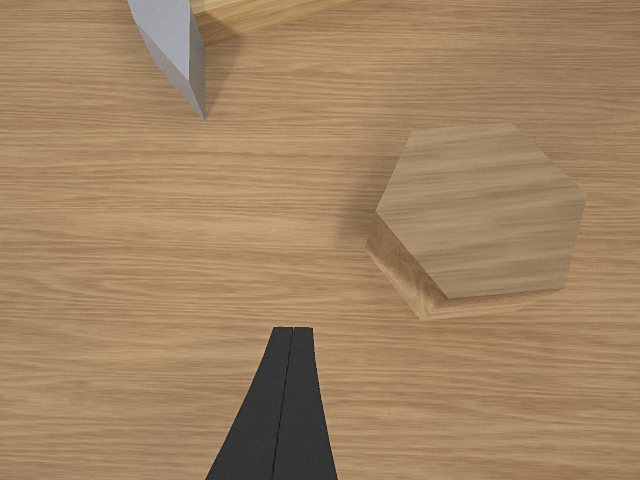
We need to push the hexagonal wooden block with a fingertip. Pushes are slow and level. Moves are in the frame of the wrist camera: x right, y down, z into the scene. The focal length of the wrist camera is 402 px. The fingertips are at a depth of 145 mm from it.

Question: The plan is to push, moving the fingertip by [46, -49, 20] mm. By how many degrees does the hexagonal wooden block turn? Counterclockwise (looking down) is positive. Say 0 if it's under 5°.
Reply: -16

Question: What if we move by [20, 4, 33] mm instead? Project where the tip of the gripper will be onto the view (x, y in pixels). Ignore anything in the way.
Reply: [344, 328]

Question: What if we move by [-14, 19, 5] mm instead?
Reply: [258, 385]

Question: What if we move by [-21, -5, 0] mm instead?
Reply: [235, 323]
